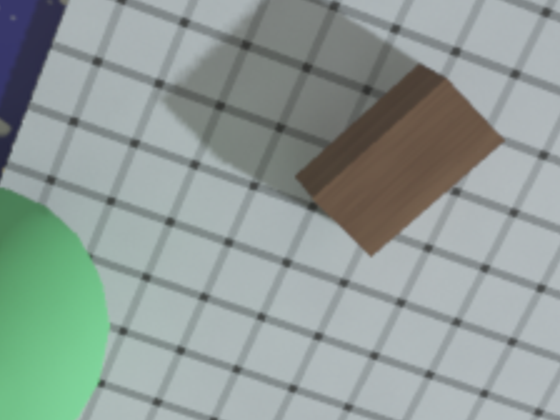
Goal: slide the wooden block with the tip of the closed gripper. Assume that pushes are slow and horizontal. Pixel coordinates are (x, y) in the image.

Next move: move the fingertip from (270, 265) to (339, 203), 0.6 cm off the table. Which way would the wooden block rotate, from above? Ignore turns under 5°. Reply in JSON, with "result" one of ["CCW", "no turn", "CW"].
{"result": "no turn"}
